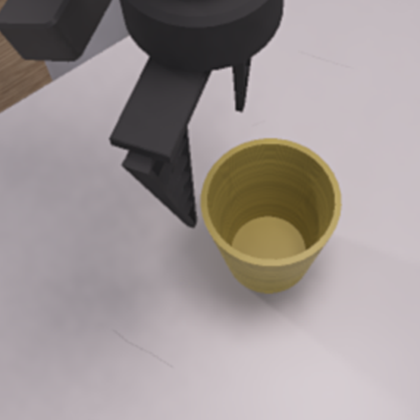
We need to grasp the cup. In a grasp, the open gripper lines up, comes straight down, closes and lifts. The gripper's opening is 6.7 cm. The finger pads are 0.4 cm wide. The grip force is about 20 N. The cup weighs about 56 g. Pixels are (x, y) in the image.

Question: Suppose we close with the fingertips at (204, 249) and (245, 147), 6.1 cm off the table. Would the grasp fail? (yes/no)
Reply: yes
